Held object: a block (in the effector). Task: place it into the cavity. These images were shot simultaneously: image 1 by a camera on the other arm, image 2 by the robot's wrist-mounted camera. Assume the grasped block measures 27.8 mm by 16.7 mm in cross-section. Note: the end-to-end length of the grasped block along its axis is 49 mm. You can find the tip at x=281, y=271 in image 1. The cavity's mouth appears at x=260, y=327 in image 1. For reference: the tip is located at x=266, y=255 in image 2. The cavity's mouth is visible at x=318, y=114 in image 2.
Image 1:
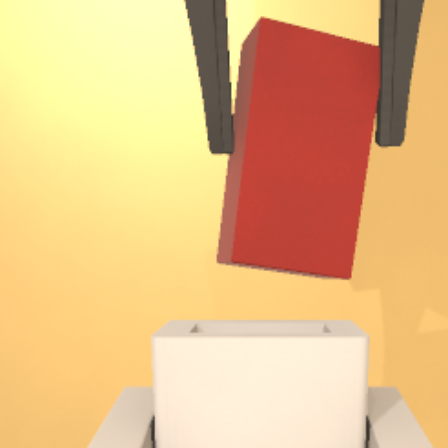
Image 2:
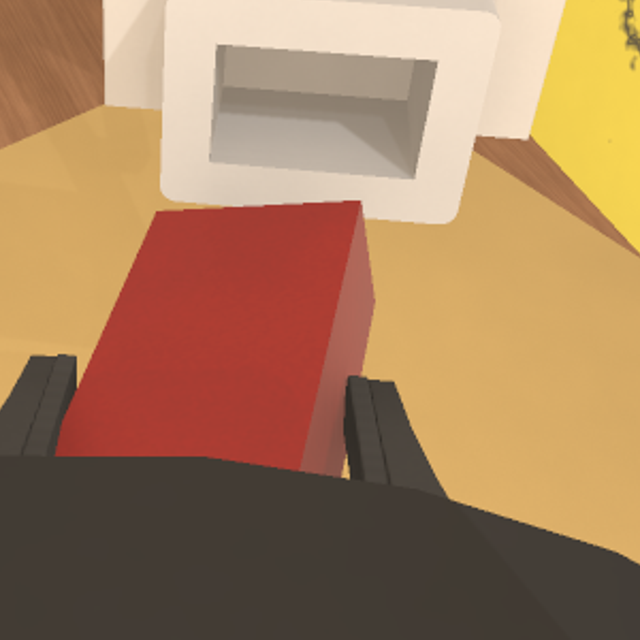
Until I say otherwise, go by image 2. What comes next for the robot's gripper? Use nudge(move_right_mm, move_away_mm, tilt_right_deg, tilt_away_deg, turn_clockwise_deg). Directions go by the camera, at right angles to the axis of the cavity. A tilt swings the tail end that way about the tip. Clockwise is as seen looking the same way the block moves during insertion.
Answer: nudge(5.6, -15.7, 8, -4, 15)

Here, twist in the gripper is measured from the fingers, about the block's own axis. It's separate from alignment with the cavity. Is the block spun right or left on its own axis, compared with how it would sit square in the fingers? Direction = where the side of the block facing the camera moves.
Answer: left
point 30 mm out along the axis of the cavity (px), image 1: x=260, y=178
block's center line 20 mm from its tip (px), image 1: x=293, y=181
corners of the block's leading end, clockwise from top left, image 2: x=157, y=209, x=361, y=198, x=375, y=300, x=183, y=304
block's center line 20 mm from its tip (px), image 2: x=236, y=351
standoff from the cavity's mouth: 11.1 mm
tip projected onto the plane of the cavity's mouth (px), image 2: x=270, y=211
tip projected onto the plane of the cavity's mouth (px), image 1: x=281, y=319
